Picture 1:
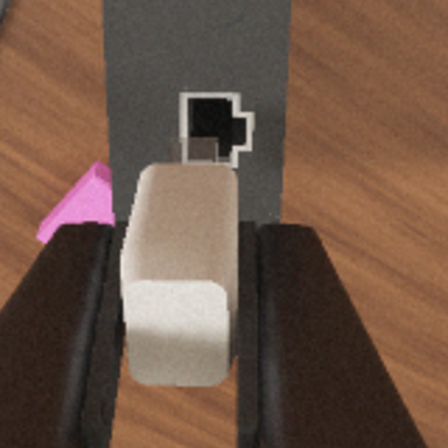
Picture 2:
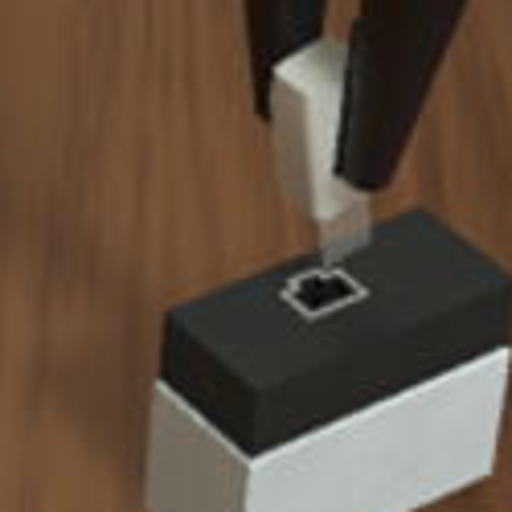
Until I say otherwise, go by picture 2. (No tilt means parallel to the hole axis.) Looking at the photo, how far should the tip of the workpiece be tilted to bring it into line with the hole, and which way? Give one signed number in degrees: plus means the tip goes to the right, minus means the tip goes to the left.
-9°
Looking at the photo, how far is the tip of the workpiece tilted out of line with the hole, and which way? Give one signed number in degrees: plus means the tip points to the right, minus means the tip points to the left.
9°
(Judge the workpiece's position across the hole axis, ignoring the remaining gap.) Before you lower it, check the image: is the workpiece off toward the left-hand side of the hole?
No
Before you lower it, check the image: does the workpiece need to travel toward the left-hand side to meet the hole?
Yes
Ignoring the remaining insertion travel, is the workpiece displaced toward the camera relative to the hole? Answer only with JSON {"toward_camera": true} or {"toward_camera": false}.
{"toward_camera": true}
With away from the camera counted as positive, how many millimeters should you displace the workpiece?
1.3 mm
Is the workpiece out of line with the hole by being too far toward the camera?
Yes
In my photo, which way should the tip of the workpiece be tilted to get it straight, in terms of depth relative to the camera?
Toward the camera
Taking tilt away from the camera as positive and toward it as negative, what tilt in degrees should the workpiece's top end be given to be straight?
+8°
